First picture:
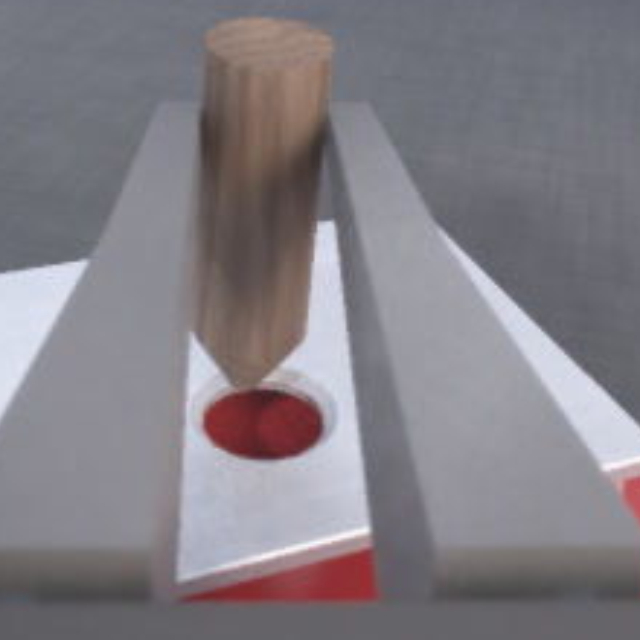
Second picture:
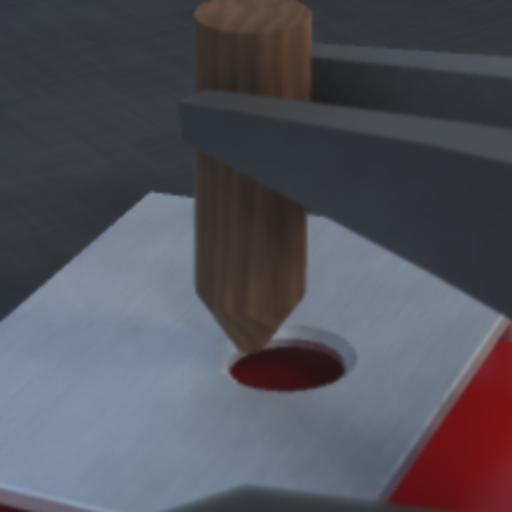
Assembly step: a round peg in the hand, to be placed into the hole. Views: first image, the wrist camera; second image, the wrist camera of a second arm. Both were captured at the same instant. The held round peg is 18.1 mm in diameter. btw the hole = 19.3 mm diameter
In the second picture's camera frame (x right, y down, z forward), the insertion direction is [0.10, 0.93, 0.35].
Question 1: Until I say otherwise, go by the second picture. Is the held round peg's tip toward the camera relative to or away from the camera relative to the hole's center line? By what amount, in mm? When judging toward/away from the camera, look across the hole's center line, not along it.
1.6 mm away
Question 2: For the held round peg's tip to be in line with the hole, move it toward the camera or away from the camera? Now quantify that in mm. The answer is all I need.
1.6 mm toward
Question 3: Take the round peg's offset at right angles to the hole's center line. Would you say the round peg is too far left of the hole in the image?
Yes
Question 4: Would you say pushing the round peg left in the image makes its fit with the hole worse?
Yes
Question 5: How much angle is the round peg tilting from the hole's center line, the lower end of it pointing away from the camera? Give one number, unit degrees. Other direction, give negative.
0
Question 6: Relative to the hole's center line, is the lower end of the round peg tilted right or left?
left
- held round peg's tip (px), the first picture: (244, 381)
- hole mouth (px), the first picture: (263, 410)
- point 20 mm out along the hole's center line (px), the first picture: (268, 299)
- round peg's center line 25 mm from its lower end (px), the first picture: (254, 247)
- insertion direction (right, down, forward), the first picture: [-0.04, 0.94, 0.34]
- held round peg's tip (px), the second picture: (249, 346)
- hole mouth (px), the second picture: (286, 357)
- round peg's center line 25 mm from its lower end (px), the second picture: (250, 209)
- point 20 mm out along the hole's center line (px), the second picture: (281, 247)
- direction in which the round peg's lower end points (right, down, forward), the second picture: [0.05, 0.93, 0.36]
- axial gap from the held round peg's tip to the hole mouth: 1.3 mm
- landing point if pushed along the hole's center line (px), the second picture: (249, 353)
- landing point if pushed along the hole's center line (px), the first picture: (244, 388)
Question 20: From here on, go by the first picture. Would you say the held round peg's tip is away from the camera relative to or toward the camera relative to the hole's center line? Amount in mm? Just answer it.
5.2 mm away
